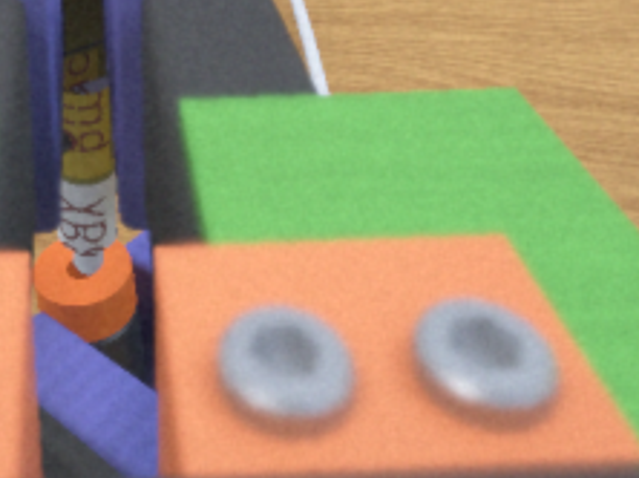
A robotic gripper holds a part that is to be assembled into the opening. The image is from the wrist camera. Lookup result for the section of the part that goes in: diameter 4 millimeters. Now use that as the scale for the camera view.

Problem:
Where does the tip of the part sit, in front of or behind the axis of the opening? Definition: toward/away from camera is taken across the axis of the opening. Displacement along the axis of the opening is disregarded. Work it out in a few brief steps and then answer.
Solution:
Tip at (89, 266), opening at (81, 267)
Gap along the axis ≈ 9.8 mm
Pushed straight in, it lands at (98, 328)
Its miss has a component of 62.5 px toward the viewer
Scale that way ≈ 5.35 px/mm
Offset = 62.5 / 5.35 = 11.7 mm
Final answer: in front
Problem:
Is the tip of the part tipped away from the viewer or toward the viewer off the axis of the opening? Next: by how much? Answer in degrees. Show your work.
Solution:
If it were straight, the part would be seen about 50° from end-on
It's seen about 49° from end-on
Its tail end leans 50 - 49 = 1° toward the viewer, so its tip points away from the viewer
Final answer: away, 1°
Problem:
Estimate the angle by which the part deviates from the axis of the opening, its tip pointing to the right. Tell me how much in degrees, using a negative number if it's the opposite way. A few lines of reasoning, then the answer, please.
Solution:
Tip at (89, 266)
30 mm back along its center line: (81, 59)
If it were straight, that would be at (57, 60)
The difference has a component of 23.4 px to the right
At about 8.18 px/mm, that's 23.4 / 8.18 = 2.9 mm
Its tail end leans asin(2.9 / 30) = 6° that way, so its tip points to the left
Final answer: -6
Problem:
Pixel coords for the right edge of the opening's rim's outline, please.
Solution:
(97, 264)
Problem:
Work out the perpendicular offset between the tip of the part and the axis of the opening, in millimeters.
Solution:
11.7 mm
